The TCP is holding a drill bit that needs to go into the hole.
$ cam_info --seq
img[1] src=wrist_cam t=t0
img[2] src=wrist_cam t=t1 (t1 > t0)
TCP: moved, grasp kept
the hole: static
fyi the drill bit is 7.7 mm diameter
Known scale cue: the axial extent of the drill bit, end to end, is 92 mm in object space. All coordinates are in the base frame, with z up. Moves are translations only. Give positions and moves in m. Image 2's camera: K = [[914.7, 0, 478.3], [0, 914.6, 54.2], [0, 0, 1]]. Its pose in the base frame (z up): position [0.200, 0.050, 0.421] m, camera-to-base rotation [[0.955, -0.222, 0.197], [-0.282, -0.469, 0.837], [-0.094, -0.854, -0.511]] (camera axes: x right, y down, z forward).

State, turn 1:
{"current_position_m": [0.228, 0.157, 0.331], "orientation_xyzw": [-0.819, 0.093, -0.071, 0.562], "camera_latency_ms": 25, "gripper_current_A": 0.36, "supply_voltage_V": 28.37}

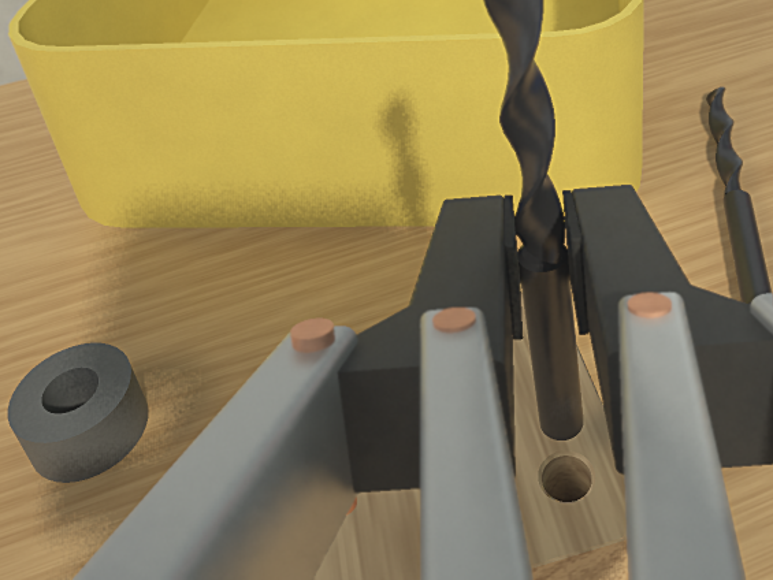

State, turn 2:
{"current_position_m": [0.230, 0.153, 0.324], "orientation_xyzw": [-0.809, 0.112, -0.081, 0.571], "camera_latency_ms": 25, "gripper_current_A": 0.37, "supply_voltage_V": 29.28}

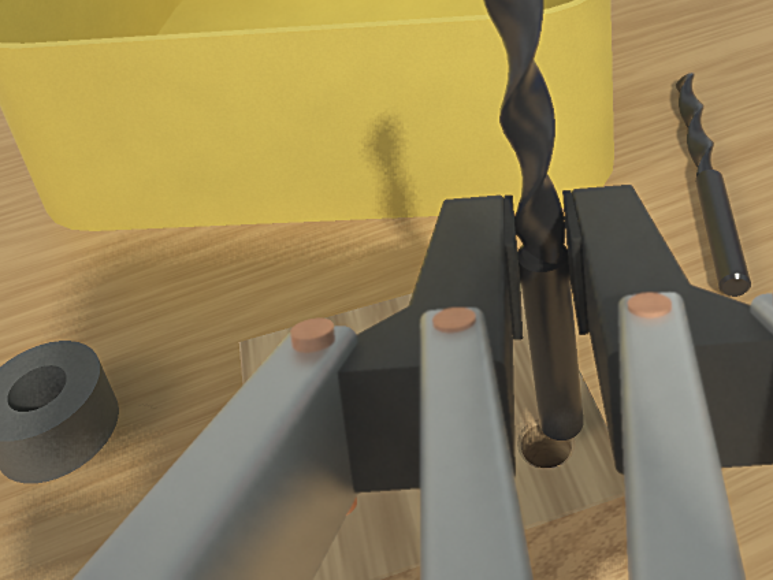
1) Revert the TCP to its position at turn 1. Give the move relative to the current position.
[-0.002, 0.004, 0.007]
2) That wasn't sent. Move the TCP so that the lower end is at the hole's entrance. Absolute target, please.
[0.226, 0.151, 0.324]
